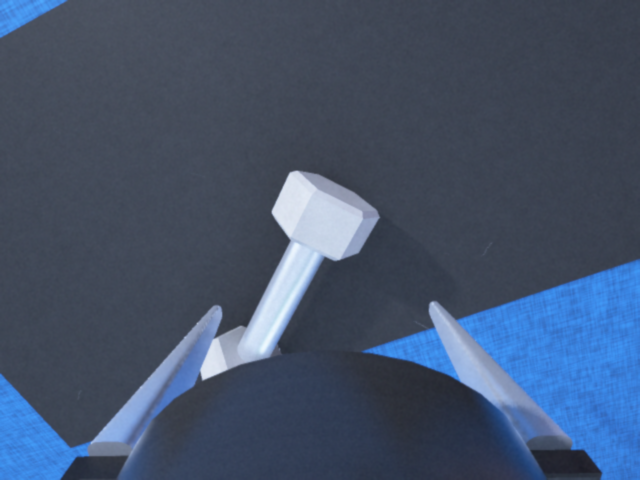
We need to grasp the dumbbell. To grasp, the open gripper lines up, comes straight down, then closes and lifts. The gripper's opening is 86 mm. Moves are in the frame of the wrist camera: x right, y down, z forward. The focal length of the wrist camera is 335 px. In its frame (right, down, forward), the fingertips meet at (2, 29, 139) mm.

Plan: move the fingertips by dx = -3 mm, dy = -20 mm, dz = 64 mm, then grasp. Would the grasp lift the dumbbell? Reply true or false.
false

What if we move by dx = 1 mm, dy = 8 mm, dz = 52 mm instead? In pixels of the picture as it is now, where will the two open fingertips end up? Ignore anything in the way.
(250, 306) and (401, 303)

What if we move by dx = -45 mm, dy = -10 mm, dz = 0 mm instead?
(113, 288) and (320, 284)

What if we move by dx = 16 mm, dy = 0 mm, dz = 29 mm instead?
(269, 298) and (441, 295)
